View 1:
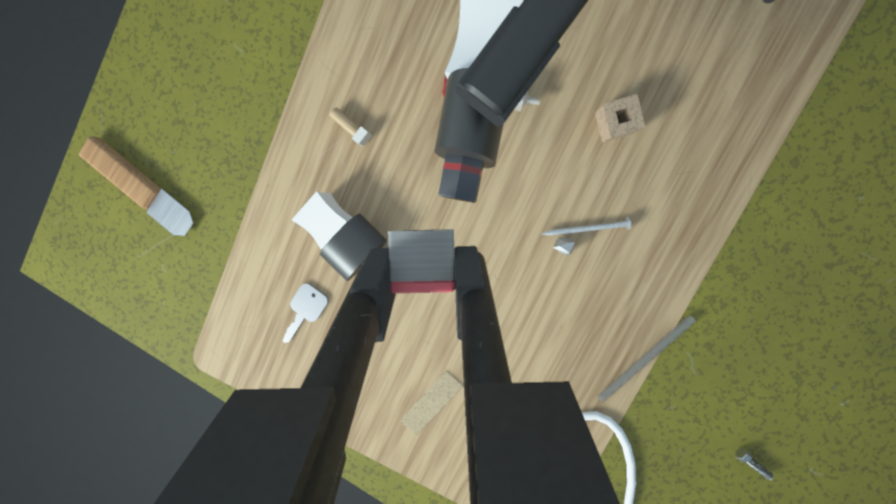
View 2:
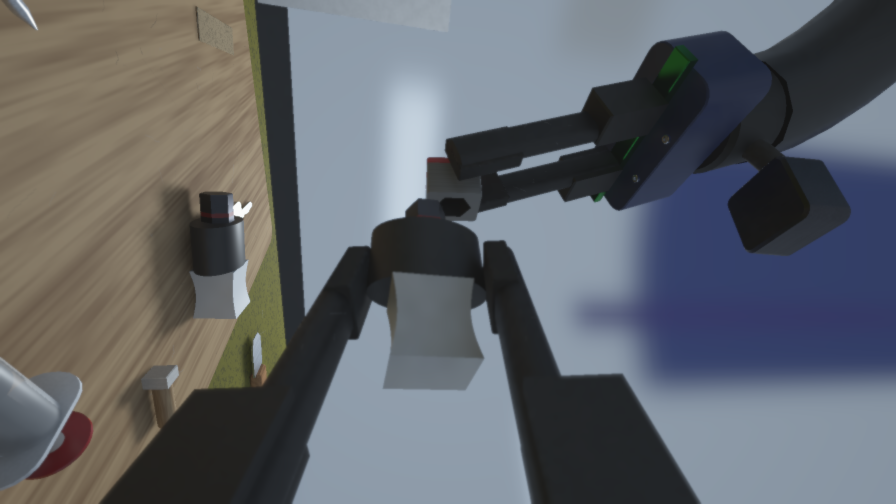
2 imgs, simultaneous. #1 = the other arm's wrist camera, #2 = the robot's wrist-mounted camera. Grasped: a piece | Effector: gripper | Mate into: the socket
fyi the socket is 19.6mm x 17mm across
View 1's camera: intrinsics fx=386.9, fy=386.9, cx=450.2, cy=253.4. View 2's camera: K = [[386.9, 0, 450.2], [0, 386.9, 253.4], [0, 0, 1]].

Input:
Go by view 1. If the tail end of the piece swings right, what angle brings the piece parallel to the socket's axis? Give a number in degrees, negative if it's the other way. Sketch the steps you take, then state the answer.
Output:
Leading end at [457, 199]
50 mm back along its center line: [479, 86]
If it were straight, that would be at [454, 85]
The difference has a component of 24.6 px right
At about 2.27 px/mm, that's 24.6 / 2.27 = 10.8 mm
Its tail end leans asin(10.8 / 50) = 12° that way, so its leading end points left
Final answer: -12

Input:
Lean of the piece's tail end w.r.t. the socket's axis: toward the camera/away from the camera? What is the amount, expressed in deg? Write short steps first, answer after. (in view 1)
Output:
If it were straight, the piece would be seen about 93° from end-on
It's seen about 92° from end-on
Its tail end leans 93 - 92 = 1° toward the camera, so its leading end points away from the camera
Final answer: Toward, 1°

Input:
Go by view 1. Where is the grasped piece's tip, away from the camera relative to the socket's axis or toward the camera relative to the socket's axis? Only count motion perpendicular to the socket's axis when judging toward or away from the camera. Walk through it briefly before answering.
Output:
View 1: leading end at [457, 199], socket at [423, 230]
View 2: leading end at [425, 211], socket at [452, 207]
Let g be the gap along the axis, d the offset away from view 1's camera, and s the offset to the right in view 1
s ≈ 15.2 mm
In view 1 it looks 13.4 mm out along the axis: 1.0 g + 0.02 d = 13.4
In view 2 it looks -13.1 mm across the axis (right is positive): -1.0 d + 0.08 s = -13.1
Solving: g = 13.1 mm, d = 14.3 mm
Final answer: Away

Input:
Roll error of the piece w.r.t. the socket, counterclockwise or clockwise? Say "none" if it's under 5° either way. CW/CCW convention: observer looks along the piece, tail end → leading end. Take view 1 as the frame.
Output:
Clockwise
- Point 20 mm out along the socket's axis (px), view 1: [421, 181]
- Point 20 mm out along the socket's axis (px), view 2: [454, 240]
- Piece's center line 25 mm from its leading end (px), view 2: [426, 250]
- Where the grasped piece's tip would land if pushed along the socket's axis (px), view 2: [425, 189]
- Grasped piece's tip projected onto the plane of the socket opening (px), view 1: [458, 228]

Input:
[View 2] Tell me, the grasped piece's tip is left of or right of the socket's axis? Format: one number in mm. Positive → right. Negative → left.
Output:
-13.7

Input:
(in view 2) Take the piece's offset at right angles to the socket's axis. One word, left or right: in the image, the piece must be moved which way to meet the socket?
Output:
right

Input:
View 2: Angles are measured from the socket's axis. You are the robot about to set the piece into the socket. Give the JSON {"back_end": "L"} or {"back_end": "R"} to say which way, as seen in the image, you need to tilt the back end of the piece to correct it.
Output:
{"back_end": "L"}
